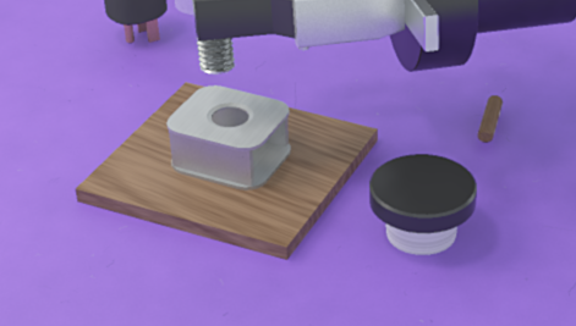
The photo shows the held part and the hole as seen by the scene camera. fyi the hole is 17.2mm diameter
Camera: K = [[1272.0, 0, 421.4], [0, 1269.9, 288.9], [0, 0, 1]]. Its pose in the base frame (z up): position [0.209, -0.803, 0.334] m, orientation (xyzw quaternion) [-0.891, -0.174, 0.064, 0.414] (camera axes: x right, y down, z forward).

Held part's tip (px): (217, 67)
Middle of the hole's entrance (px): (230, 115)
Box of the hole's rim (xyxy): [211, 105, 249, 125]
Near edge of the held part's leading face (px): (218, 74)
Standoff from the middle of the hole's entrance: 21 mm
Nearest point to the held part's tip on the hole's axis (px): (226, 75)
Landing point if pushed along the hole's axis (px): (221, 107)

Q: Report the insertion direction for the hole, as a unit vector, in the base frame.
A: [0.00, 0.00, -1.00]

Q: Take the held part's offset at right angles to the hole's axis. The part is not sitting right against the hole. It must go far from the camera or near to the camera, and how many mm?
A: Near to the camera, by 7 mm.

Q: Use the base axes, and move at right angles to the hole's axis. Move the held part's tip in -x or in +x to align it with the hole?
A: +x

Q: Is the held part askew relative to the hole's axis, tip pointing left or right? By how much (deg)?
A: 1° right

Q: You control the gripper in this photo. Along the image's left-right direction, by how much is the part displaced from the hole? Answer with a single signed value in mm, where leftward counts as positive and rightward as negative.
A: +4 mm

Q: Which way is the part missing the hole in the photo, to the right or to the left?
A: It's missing it to the left.

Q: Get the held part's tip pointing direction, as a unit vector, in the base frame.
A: [0.09, -0.10, -0.99]
